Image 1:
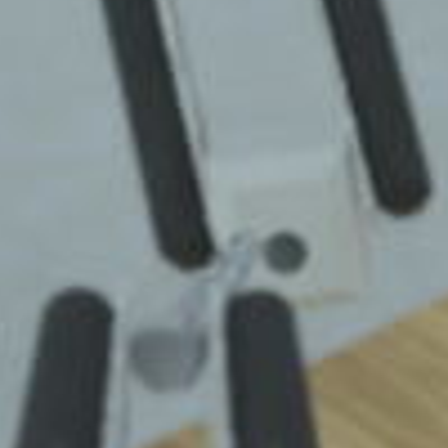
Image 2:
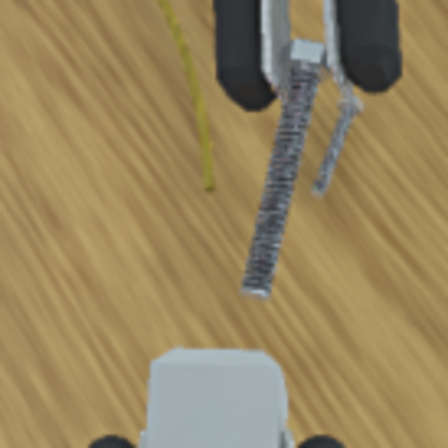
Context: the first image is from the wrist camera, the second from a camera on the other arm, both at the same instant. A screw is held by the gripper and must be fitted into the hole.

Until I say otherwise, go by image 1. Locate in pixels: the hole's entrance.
(284, 253)

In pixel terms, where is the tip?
(247, 247)

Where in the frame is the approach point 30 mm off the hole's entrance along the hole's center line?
(275, 356)

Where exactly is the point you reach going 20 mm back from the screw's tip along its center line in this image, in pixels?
(196, 314)

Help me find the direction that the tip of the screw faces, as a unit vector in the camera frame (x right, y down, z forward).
[0.25, -0.26, 0.93]

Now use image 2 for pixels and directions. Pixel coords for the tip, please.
(254, 296)

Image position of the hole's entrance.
(227, 364)

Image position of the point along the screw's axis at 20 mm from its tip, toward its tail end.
(290, 137)

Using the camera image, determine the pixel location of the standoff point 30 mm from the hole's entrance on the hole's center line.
(239, 127)

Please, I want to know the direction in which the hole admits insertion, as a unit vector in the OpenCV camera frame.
[-0.05, 0.97, -0.22]

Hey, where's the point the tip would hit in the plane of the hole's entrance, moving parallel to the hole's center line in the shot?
(251, 358)

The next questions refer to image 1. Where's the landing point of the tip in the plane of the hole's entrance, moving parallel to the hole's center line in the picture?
(250, 225)

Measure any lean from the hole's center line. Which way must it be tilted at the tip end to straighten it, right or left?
left

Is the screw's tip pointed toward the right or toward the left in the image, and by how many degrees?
Toward the right, 10°

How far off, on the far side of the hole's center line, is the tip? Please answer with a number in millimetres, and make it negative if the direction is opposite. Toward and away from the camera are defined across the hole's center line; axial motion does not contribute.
-2.5

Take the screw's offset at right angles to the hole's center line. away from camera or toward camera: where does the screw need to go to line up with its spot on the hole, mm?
away from camera, 2.5 mm

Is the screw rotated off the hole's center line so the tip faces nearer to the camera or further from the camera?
Nearer

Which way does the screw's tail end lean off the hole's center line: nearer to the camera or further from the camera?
Further

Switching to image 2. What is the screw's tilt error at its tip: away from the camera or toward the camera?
The tip is off by 2° away from the camera.

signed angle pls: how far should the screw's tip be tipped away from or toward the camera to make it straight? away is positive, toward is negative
-2°
